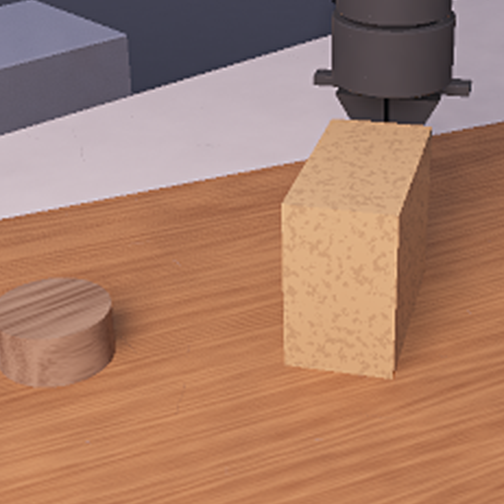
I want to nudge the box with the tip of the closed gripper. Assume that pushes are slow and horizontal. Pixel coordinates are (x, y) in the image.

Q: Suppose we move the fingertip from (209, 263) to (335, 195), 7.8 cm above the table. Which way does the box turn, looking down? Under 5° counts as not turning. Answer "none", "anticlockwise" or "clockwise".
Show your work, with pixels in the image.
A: In the image, it goes mostly right.
The center of mass is at (360, 241). Projected to the push's height, it's at (361, 181).
The push's line passes through the center of mass.
Pushing right, through the center of mass, slides it with almost no turn.
Answer: none
